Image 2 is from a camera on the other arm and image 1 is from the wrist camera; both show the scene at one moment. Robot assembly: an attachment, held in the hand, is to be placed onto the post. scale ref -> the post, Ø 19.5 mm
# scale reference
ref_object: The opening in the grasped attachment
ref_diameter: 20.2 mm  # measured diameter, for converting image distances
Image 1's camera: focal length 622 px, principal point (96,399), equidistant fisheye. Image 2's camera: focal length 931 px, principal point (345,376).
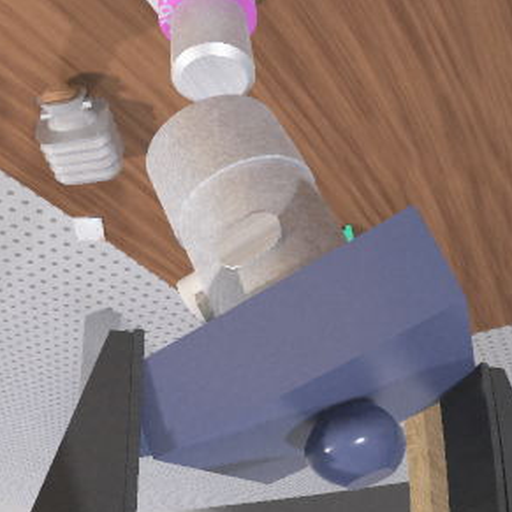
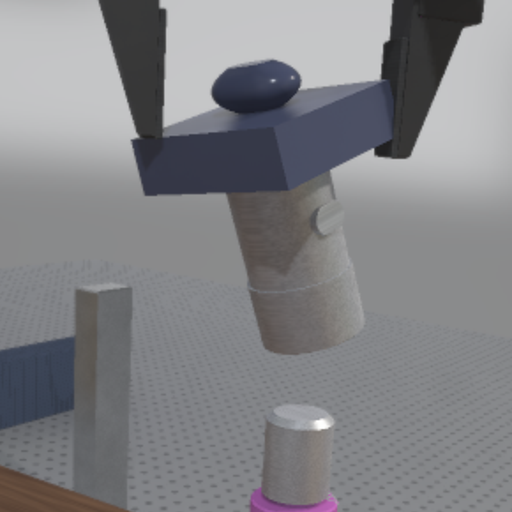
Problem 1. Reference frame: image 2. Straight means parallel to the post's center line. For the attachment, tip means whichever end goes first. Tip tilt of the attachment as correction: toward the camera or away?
As correction, the tip should be tilted 10° toward the camera.

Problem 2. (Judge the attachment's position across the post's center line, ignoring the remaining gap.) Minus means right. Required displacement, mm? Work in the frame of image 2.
1.8 mm

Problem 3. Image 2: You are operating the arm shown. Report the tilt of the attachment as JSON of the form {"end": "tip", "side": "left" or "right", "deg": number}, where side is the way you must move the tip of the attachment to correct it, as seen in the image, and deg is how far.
{"end": "tip", "side": "left", "deg": 17}

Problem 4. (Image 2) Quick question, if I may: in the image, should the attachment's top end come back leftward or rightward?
It should come back 17° rightward.

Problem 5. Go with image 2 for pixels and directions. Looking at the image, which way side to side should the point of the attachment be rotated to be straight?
Left
